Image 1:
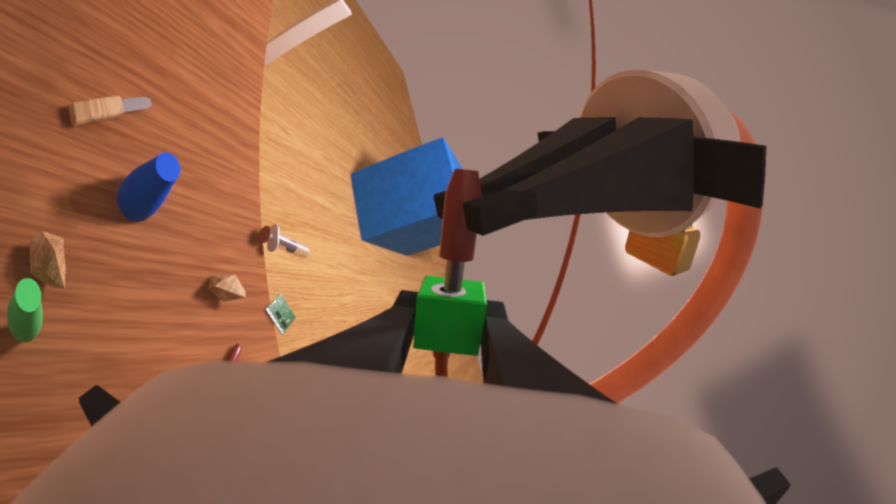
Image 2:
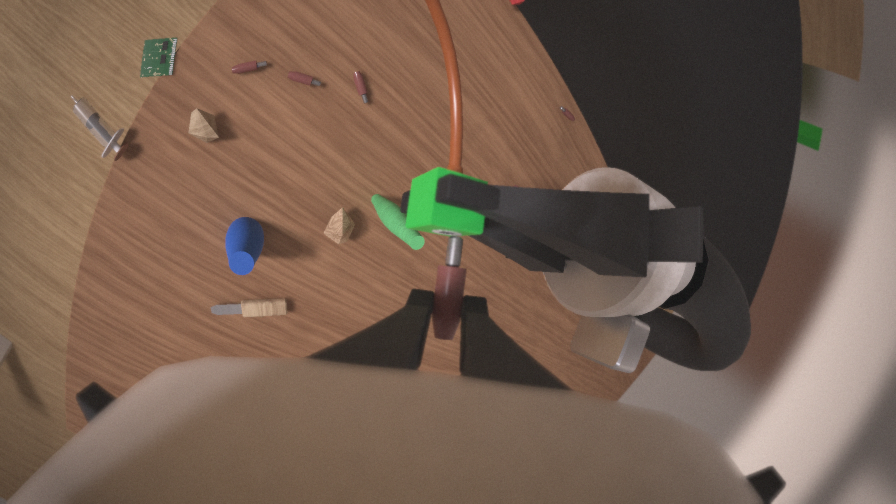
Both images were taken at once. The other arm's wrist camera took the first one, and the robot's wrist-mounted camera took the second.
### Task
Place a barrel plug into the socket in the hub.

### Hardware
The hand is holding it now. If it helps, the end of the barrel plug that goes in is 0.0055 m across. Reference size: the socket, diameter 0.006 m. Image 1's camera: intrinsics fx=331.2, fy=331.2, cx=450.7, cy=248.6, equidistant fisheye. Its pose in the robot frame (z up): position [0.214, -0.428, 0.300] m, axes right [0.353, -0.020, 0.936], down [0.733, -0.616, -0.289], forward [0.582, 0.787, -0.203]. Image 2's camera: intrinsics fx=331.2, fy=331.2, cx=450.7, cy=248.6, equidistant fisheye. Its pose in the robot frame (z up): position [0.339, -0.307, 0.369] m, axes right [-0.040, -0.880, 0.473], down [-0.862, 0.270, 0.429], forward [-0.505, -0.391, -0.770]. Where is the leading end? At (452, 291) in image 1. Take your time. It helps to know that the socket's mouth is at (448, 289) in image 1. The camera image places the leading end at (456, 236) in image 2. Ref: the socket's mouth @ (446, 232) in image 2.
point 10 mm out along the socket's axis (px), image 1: (452, 259)
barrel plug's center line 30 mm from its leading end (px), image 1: (463, 193)
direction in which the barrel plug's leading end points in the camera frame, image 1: [-0.11, 0.97, 0.24]
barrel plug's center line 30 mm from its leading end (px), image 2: (445, 319)
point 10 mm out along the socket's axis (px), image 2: (443, 260)
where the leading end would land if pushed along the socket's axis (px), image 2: (456, 234)
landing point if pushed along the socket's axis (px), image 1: (452, 294)
